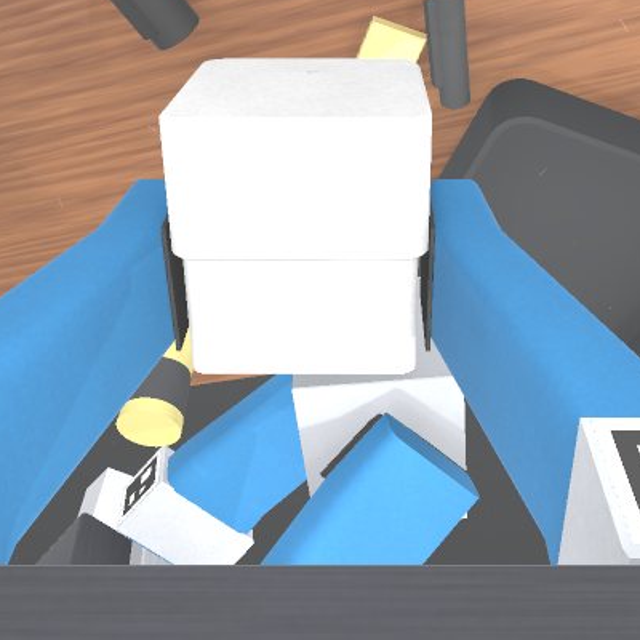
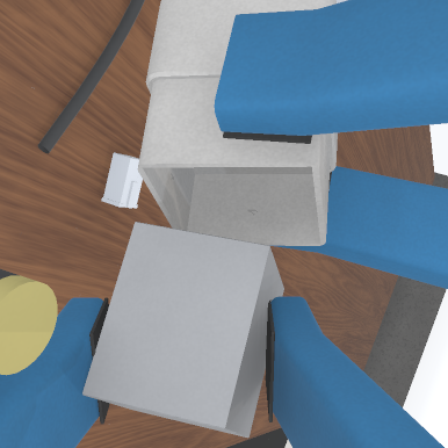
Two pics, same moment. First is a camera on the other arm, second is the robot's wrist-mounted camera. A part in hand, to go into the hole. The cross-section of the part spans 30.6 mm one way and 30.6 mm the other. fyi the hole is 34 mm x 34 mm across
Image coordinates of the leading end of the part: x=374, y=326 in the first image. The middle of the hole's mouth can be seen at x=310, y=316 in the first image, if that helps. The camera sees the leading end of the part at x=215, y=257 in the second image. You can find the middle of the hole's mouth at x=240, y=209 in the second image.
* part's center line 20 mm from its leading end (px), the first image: x=381, y=402
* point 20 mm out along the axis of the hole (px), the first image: x=313, y=408
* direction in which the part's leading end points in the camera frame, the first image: [-0.08, -0.85, -0.52]
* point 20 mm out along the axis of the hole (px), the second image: x=230, y=293
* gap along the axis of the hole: 6.4 mm
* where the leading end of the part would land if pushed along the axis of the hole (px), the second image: x=218, y=233
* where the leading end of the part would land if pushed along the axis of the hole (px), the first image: x=374, y=297
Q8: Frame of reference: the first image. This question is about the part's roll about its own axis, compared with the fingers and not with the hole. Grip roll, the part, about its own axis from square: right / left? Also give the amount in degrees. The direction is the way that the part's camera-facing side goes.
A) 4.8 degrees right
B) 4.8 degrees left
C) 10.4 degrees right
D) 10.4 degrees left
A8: D
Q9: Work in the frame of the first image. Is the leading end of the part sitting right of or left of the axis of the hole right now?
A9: right
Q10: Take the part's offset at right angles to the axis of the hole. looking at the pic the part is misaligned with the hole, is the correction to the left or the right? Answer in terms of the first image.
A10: to the left
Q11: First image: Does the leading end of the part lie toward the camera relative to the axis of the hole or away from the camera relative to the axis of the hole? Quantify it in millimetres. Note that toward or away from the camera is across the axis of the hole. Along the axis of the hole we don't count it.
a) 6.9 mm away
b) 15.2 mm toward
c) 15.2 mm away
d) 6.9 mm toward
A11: a
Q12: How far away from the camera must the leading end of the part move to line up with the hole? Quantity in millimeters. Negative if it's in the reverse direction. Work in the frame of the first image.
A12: -6.9
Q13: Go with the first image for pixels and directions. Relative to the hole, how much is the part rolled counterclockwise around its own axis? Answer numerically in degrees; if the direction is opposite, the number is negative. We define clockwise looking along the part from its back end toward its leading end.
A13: -1.1
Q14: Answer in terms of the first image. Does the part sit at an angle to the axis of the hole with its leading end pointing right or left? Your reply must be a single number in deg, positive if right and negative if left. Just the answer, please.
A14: -4.8
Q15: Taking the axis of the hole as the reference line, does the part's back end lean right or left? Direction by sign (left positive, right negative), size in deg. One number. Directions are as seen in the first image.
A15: -4.8
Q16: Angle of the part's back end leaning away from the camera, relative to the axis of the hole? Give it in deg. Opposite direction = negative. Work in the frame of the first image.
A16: +9.1
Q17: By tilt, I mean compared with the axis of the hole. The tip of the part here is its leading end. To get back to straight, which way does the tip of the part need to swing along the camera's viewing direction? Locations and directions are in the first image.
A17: Away from the camera
